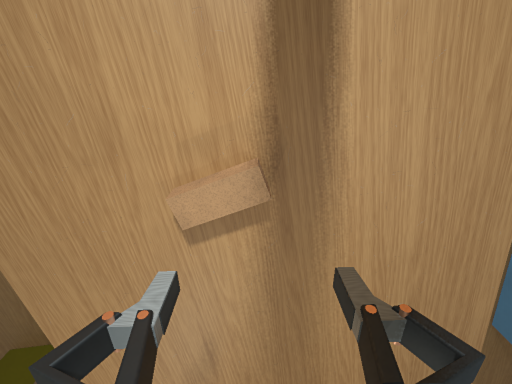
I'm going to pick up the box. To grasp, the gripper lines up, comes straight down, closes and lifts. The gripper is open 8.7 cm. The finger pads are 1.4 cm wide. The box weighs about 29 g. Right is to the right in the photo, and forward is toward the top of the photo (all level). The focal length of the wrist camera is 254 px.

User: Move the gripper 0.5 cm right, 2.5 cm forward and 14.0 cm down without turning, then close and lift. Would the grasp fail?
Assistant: Yes

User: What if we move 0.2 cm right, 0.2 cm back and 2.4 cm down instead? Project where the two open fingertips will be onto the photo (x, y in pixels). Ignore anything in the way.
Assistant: (192, 257) and (326, 254)

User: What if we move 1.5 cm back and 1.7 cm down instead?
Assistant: (188, 280) and (323, 277)

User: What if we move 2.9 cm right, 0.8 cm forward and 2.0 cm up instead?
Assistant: (226, 297) and (407, 293)

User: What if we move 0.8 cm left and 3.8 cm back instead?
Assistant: (172, 329) and (313, 325)
